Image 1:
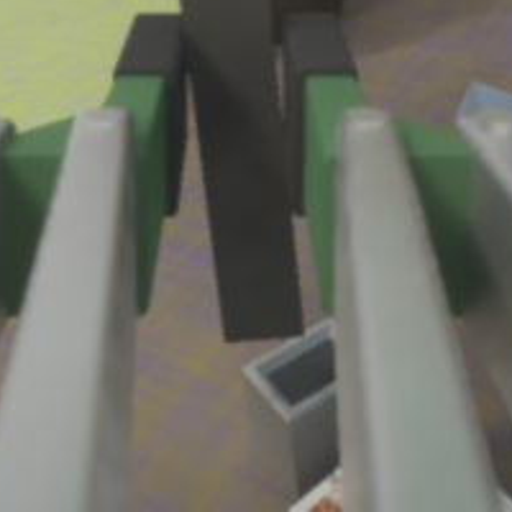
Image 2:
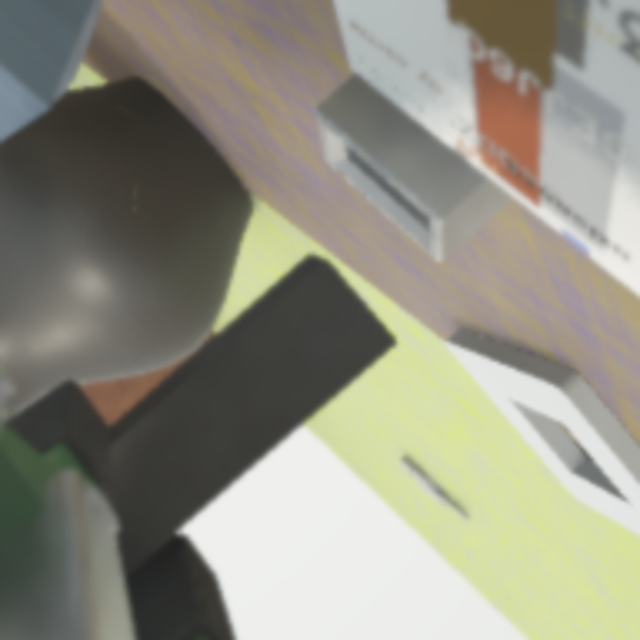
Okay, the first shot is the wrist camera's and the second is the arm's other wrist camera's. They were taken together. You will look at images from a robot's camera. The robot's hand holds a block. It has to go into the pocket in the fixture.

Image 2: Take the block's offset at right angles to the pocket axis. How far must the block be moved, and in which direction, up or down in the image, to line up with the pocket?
8 mm up
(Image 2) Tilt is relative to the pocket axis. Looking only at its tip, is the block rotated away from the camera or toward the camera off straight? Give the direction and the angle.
Toward the camera, 3°
